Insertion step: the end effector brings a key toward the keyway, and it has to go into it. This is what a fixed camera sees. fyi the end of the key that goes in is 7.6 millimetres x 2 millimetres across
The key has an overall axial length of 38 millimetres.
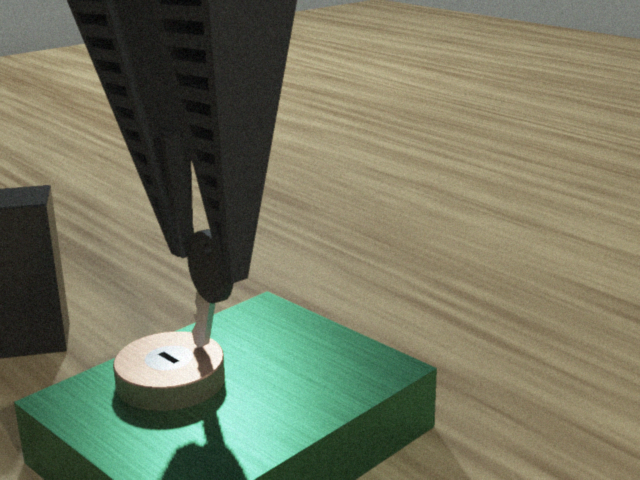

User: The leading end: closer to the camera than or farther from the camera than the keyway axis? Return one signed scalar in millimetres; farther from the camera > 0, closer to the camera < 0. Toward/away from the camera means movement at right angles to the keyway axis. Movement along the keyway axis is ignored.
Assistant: 5

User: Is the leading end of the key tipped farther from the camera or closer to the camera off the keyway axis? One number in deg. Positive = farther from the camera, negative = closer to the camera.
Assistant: 11

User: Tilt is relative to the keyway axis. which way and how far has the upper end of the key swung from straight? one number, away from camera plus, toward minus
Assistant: -11°

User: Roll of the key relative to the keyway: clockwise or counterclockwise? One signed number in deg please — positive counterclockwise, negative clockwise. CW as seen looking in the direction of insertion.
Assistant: -9

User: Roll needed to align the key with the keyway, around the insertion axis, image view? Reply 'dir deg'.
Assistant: ccw 9

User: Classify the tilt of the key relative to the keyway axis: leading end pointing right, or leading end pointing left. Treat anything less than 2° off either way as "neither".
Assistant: left

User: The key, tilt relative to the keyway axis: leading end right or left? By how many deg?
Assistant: 9° left

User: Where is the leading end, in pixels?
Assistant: (198, 344)

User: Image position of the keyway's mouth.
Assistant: (168, 357)

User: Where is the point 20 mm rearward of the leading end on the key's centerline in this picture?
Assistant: (206, 289)

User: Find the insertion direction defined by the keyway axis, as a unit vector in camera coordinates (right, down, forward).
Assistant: [0.02, 0.92, 0.39]

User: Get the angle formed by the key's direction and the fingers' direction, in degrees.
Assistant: 20

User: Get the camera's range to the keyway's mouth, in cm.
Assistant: 26.8 cm

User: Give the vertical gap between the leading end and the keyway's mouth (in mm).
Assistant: 0

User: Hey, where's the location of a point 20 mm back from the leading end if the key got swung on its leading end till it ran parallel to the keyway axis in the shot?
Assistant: (194, 283)

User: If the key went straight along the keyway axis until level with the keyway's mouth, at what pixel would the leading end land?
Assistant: (198, 346)

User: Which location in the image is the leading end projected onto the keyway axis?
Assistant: (168, 356)

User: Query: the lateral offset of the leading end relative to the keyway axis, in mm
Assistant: 10
